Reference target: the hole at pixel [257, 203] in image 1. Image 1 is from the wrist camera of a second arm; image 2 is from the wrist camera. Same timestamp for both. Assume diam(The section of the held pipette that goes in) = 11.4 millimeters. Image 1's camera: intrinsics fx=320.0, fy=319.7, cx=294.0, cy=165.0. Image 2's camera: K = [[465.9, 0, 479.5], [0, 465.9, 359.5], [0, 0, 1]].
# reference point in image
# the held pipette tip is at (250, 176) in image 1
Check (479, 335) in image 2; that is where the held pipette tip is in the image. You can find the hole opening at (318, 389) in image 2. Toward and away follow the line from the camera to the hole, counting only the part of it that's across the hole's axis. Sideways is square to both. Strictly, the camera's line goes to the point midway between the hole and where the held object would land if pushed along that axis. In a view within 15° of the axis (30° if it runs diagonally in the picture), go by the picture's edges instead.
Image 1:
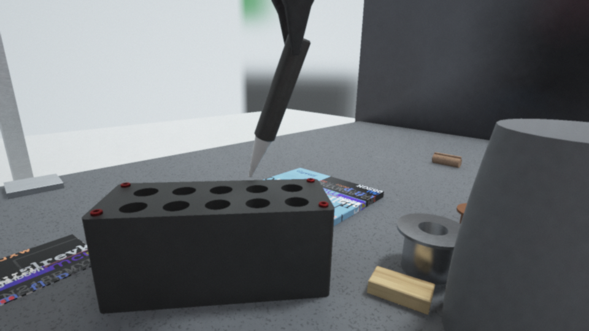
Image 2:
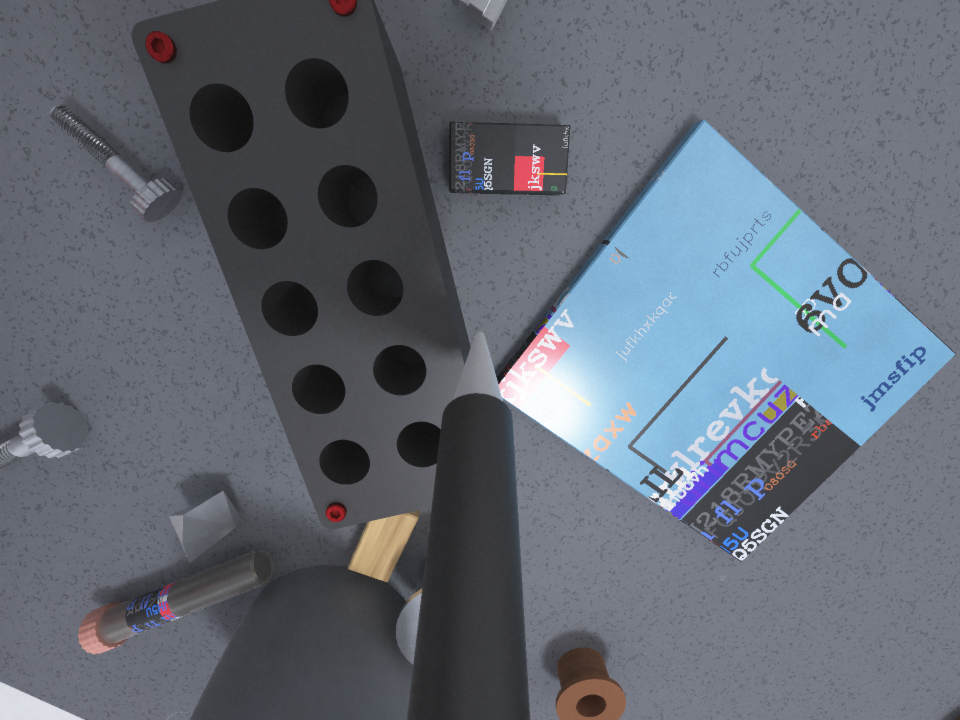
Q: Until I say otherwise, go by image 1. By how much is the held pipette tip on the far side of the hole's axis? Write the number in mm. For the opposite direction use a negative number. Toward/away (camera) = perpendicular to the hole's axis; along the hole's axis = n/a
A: 42.8
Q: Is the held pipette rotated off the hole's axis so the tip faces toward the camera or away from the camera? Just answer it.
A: Away
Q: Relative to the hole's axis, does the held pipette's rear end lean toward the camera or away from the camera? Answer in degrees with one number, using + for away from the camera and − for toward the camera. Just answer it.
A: -8
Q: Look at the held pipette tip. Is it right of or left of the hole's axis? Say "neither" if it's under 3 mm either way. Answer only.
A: Left
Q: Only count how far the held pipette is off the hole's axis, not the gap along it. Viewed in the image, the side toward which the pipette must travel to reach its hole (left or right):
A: Right
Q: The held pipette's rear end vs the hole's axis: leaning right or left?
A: Right
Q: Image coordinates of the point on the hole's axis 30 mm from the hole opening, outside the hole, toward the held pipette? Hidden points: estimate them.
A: (257, 149)
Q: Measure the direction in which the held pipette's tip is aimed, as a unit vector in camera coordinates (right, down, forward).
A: [-0.36, 0.87, 0.35]
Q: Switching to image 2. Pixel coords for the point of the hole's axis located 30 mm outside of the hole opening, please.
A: (272, 443)
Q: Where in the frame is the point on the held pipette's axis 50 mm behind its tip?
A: (474, 508)
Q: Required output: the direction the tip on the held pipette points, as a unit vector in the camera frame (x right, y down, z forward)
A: [0.02, -0.60, 0.80]
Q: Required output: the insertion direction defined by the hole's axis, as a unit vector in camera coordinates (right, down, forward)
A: [-0.03, -0.28, 0.96]
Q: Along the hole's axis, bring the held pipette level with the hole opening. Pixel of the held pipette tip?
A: (479, 334)
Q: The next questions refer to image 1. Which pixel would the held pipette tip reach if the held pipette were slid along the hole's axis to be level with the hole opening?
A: (250, 177)
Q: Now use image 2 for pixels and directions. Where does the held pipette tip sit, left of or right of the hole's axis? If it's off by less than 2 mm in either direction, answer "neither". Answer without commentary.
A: Right
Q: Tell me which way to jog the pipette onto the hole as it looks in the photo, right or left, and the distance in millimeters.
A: Left, 30.4 millimeters
